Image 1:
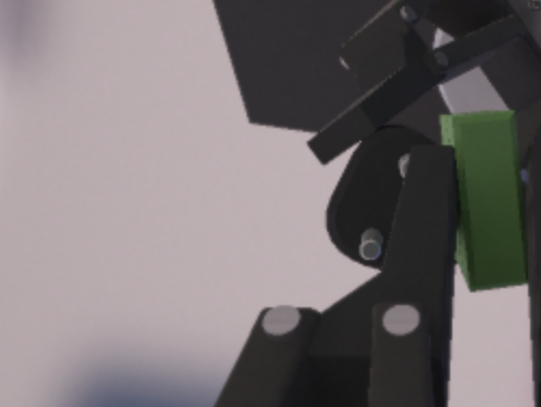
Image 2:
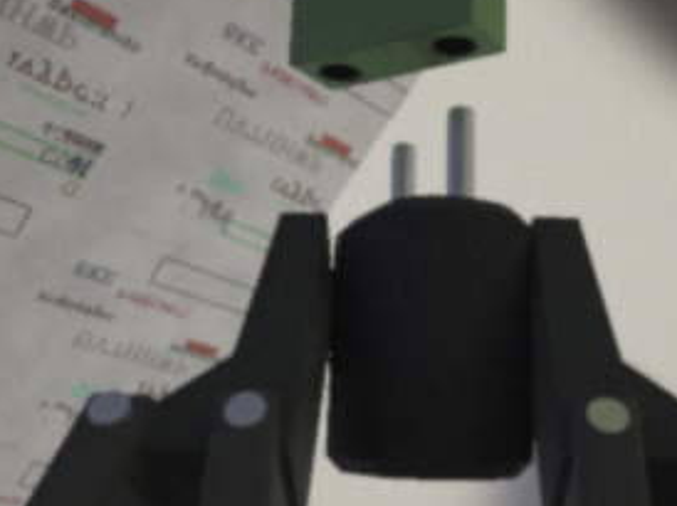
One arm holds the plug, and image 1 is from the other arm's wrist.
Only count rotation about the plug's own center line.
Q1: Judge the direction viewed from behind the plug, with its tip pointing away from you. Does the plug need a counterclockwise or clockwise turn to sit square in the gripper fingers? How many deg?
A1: counterclockwise, 28°
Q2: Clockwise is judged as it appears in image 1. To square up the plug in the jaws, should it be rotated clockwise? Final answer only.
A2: yes
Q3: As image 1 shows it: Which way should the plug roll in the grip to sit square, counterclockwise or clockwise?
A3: clockwise
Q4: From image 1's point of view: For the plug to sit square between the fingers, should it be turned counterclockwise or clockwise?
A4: clockwise
